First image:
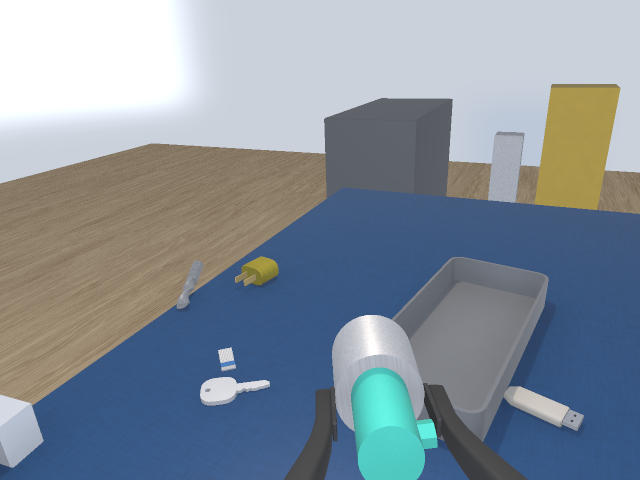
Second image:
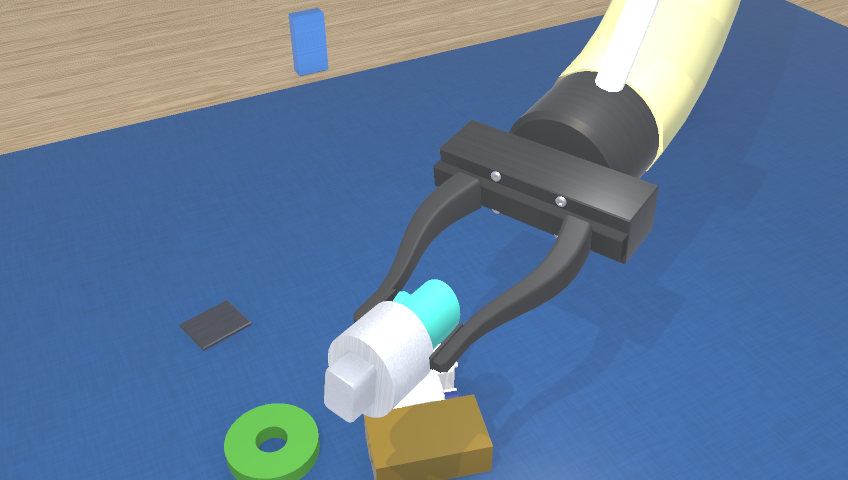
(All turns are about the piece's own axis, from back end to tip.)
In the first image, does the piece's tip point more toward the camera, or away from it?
Away
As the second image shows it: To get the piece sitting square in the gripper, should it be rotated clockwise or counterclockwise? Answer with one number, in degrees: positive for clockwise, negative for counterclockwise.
-6
